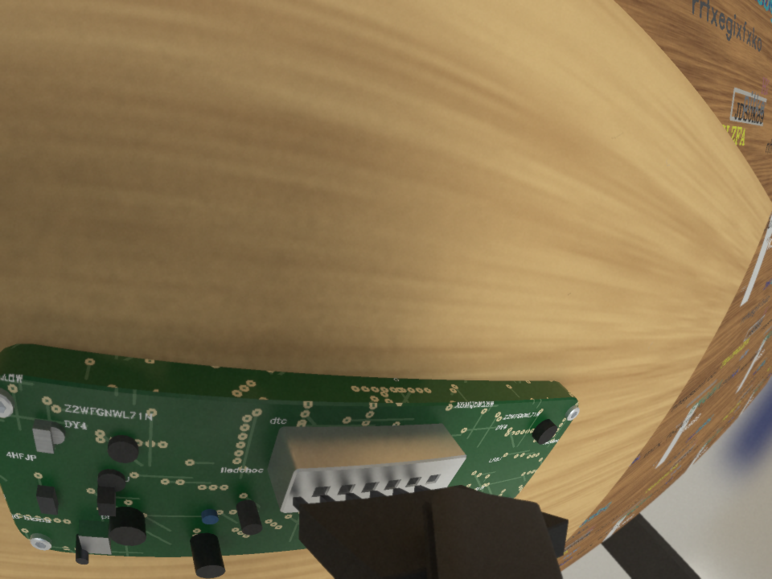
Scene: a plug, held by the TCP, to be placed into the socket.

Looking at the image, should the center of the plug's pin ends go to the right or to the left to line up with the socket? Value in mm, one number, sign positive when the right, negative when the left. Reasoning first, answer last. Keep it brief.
Leading end at (361, 495), socket at (381, 486)
Gap along the axis ≈ 1.0 mm
Pushed straight in, it lands at (359, 491)
Its miss has a component of 22.2 px to the left
Scale that way ≈ 5.21 px/mm
Offset = 22.2 / 5.21 = 4.3 mm
Final answer: 4.3

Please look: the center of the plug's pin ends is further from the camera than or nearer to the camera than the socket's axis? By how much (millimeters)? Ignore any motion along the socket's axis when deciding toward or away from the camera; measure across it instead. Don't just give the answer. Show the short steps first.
Leading end at (361, 495), socket at (381, 486)
Gap along the axis ≈ 1.0 mm
Pushed straight in, it lands at (359, 491)
Its miss has a component of 4.4 px nearer to the camera
Scale that way ≈ 2.62 px/mm
Offset = 4.4 / 2.62 = 1.7 mm
Final answer: nearer, 1.7 mm

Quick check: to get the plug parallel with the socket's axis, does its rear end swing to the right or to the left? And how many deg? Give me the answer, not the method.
left, 17 degrees

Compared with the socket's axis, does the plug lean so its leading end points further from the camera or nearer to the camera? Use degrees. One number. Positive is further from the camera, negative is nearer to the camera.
30

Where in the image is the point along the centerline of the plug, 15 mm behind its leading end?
(405, 522)

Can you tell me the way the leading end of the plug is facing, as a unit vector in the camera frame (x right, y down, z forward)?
[-0.52, 0.10, 0.85]

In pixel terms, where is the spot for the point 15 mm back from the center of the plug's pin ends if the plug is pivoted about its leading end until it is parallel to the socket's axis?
(395, 561)
